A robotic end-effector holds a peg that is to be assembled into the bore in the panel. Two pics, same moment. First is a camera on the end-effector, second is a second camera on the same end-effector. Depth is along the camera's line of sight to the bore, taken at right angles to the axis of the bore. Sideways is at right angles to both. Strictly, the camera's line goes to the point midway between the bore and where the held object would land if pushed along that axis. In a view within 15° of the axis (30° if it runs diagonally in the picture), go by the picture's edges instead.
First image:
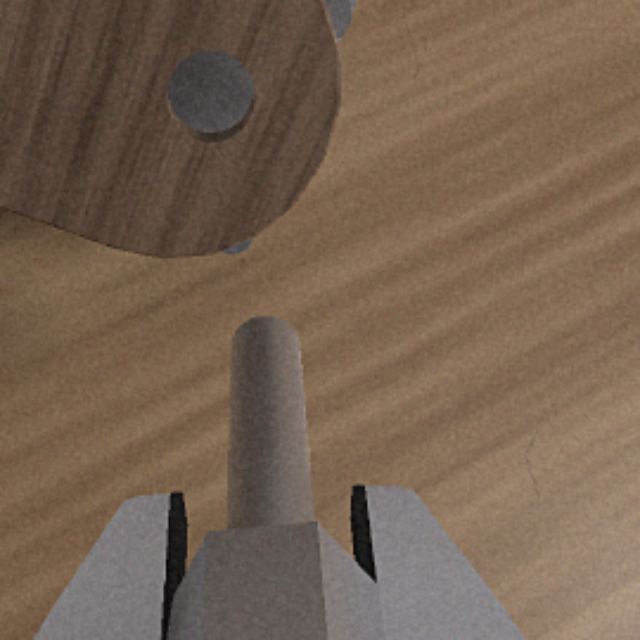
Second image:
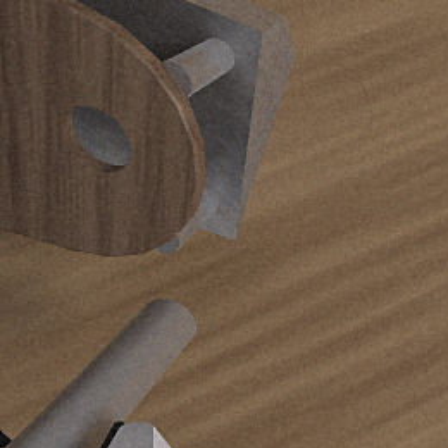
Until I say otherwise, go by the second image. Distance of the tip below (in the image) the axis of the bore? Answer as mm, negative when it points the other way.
+23
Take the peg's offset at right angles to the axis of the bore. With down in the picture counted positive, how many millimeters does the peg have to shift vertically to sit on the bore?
-23 mm
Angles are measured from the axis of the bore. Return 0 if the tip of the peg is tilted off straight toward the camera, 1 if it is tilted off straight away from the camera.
0
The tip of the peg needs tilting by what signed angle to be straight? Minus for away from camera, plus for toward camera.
-2°
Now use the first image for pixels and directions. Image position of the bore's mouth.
[210, 97]
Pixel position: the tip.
[265, 346]
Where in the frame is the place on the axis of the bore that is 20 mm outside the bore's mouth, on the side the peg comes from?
[214, 166]
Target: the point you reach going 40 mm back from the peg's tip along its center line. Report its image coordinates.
[272, 602]
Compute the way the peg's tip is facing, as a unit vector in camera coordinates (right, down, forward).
[0.02, -0.62, 0.78]
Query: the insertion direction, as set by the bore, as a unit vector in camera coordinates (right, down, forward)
[-0.03, -0.62, 0.79]
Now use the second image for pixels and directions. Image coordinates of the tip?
[170, 320]
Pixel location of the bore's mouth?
[96, 140]
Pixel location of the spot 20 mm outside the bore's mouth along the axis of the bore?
[13, 190]
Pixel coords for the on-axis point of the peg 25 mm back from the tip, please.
[79, 421]
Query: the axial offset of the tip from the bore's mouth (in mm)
9 mm
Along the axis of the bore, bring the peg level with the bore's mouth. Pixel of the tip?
[193, 293]
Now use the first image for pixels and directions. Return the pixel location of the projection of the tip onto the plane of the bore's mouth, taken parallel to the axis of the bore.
[260, 308]
